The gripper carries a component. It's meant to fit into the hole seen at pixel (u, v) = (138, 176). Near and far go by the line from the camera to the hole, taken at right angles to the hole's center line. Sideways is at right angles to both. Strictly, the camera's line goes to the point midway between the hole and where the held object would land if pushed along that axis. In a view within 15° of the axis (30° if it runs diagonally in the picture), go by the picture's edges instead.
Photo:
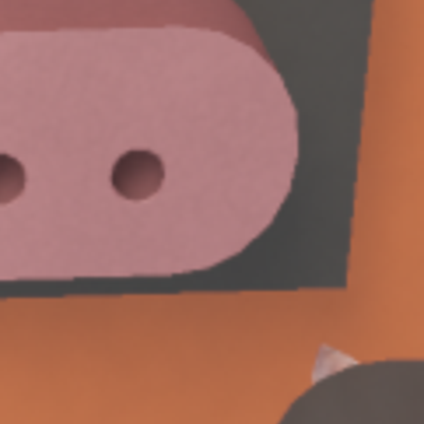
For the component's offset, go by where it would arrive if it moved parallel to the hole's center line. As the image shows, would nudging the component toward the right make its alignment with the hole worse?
Yes
